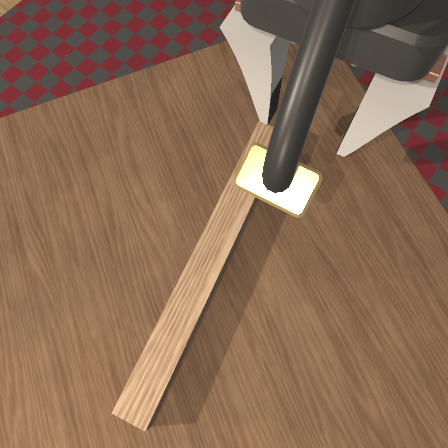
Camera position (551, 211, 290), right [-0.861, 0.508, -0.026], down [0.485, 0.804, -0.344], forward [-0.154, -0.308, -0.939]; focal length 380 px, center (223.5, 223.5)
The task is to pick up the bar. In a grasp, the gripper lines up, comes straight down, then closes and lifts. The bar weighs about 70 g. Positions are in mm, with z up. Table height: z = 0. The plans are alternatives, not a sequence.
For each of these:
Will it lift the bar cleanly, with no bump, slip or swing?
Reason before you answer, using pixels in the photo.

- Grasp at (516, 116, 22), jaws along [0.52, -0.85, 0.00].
Open fingertips: (176, 206) and (241, 238)
Their height above the table: 22 mm
Way in: clear.
Between the pads: nothing. They close 3 mm short of it.
Answer: No

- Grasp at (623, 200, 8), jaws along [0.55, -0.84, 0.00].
Open fingertips: (100, 385) and (171, 425)
Their height above the table: 8 mm
Way in: clear.
The fingers overlap it by 11 mm from their tips.
Width at the pads: 24 mm
Once gripped, the pads press on it head-on.
Weight: about 70 g
Center of mass: (210, 258), 115 mm horizontally from the middle of where it's gripped
The pads can hold that.
Answer: Yes

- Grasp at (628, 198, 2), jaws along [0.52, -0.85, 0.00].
Open fingertips: (95, 385) and (163, 427)
Their height above the table: 2 mm
Way in: clear.
The fingers overlap it by 17 mm from their tips.
Width at the pads: 24 mm
Once gripped, the pads press on it head-on.
Weight: about 70 g
Center of mass: (210, 258), 118 mm horizontally from the middle of where it's gripped
The pads can hold that.
Answer: Yes

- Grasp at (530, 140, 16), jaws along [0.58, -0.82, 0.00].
Open fingertips: (175, 245) and (243, 274)
Their height above the table: 16 mm
Way in: clear.
The fingers overlap it by 3 mm from their tips.
Width at the pads: 24 mm
Once gripped, the pads press on it head-on.
Weight: about 70 g
Center of mass: (210, 258), 3 mm horizontally from the middle of where it's gripped
The pads can hold that.
Answer: Yes

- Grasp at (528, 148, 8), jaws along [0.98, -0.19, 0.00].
Open fingertips: (182, 282) and (252, 257)
Their height above the table: 8 mm
Way in: a finger hits the bar at (179, 277).
Answer: No
